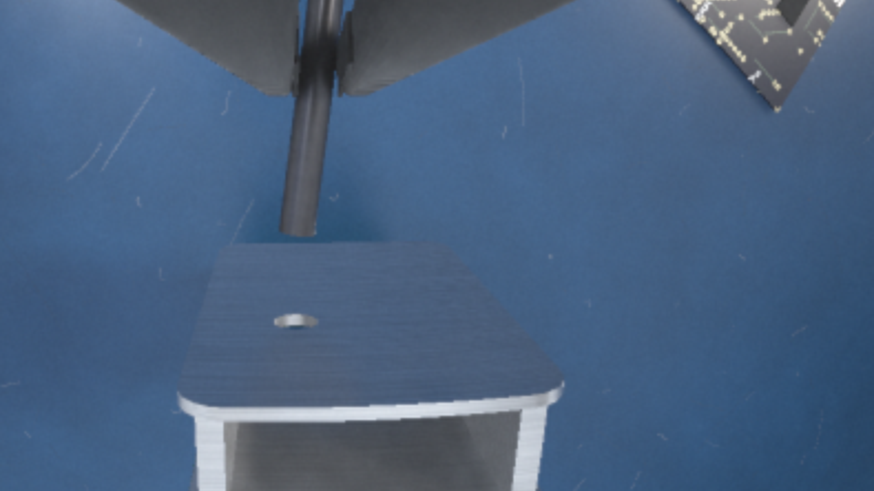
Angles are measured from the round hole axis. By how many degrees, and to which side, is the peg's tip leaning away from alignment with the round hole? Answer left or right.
7 degrees, left
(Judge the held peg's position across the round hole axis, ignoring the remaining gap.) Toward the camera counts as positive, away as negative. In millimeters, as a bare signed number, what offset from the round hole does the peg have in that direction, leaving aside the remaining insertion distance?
-11.7
